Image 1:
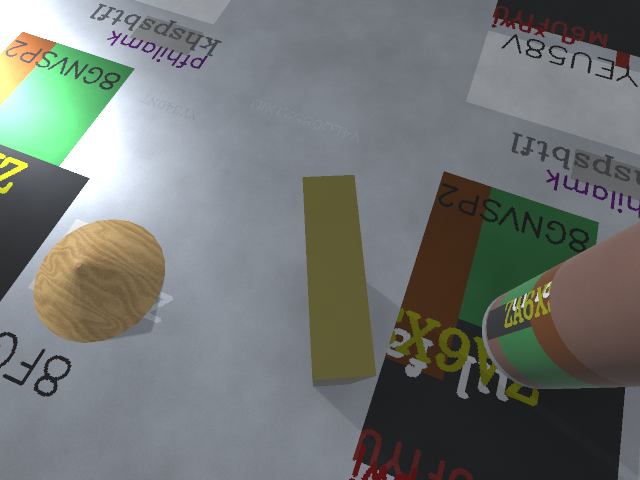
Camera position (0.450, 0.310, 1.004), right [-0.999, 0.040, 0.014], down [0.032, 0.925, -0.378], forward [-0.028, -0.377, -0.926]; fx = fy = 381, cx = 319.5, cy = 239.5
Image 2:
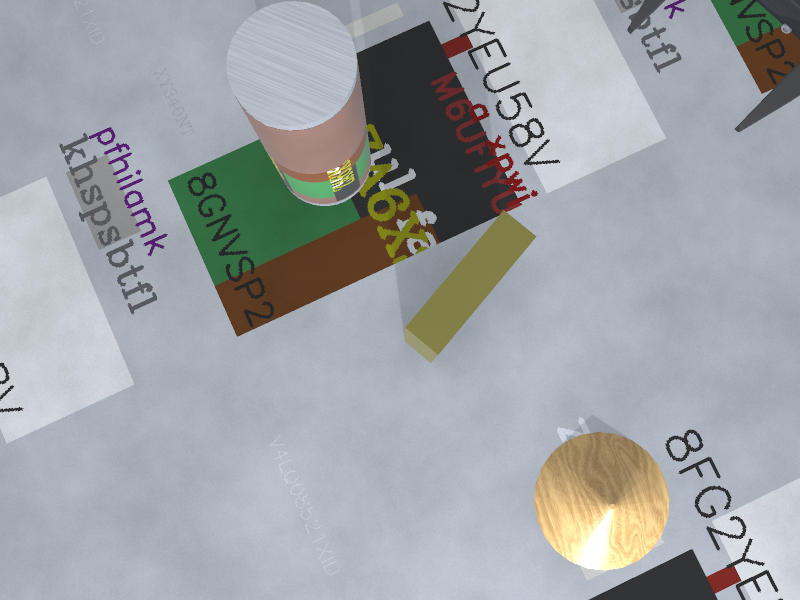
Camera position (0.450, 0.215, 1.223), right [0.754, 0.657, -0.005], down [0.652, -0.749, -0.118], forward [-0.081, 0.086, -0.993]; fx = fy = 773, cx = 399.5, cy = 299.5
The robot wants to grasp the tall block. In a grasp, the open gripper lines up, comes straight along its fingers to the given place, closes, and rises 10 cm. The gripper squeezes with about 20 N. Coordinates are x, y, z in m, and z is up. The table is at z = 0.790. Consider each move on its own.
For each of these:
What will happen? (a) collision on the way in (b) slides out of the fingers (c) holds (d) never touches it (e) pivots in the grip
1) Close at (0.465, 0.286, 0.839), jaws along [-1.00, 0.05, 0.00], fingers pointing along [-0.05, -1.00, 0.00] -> a
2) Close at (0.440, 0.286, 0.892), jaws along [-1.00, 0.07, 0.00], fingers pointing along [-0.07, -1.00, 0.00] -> d
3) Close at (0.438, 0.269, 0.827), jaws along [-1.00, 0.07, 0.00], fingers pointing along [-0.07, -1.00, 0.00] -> c
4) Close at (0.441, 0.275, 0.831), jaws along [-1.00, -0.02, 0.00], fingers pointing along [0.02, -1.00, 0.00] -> c
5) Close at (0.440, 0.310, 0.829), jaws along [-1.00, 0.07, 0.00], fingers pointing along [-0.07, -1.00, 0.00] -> d
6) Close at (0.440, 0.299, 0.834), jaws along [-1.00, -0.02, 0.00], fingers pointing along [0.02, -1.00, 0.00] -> c
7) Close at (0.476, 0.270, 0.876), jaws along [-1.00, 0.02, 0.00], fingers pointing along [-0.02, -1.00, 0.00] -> a
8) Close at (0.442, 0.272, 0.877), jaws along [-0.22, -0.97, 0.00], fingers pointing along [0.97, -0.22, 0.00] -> a
